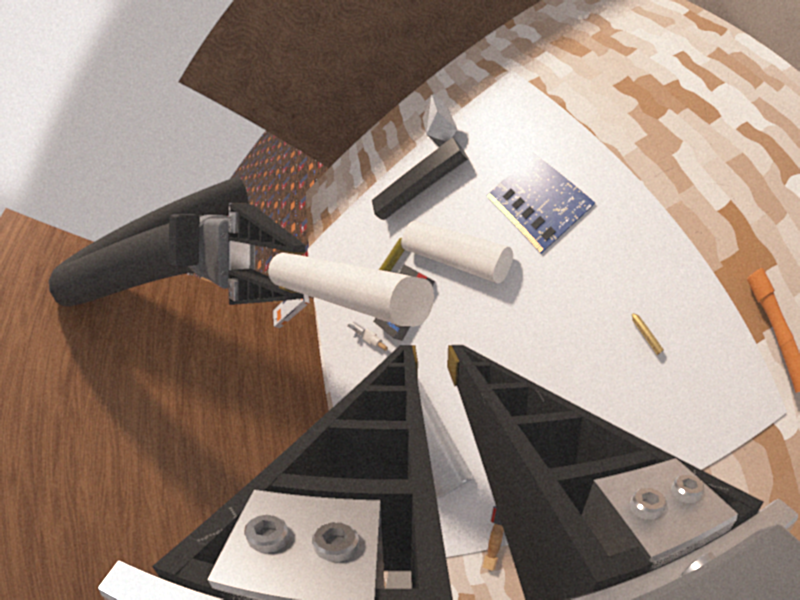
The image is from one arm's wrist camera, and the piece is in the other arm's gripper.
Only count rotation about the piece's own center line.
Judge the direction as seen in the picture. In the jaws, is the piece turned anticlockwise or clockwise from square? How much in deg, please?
11° clockwise
